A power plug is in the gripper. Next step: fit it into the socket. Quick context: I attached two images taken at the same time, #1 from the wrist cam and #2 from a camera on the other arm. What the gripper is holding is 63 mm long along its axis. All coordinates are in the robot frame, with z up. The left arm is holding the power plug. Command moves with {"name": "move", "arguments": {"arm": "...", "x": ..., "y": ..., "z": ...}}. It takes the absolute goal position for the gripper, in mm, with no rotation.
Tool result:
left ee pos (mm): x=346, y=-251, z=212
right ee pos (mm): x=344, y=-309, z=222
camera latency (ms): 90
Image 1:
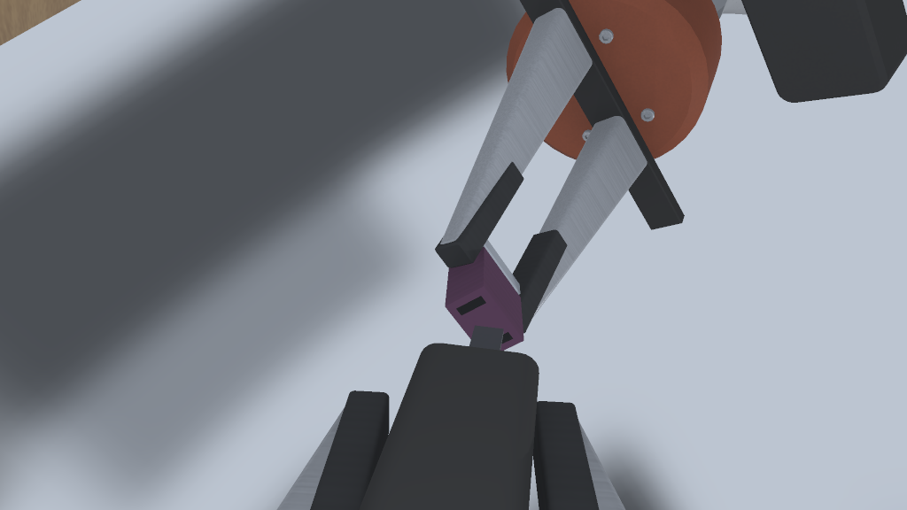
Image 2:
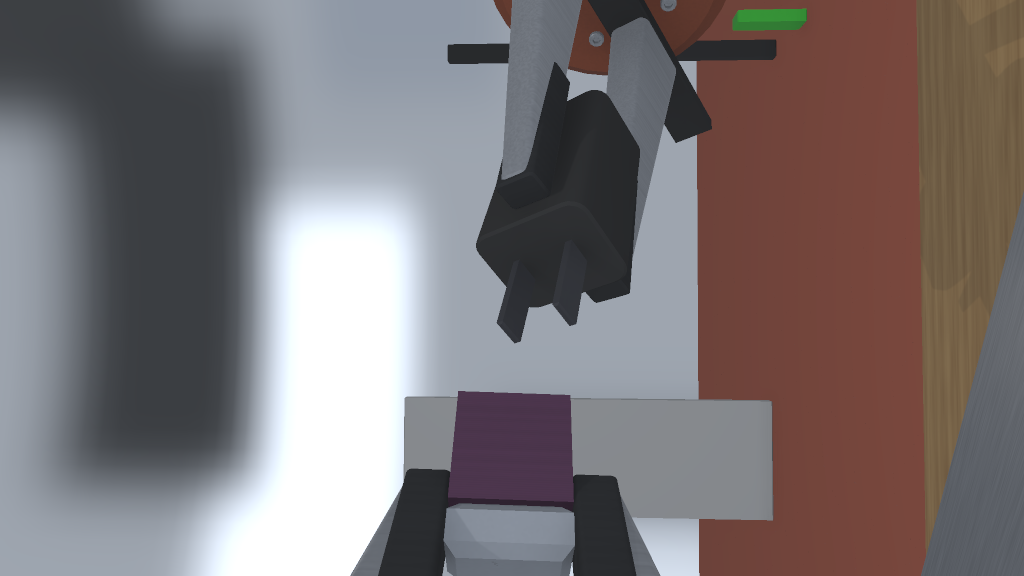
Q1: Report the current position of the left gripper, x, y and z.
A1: x=346, y=-251, z=212
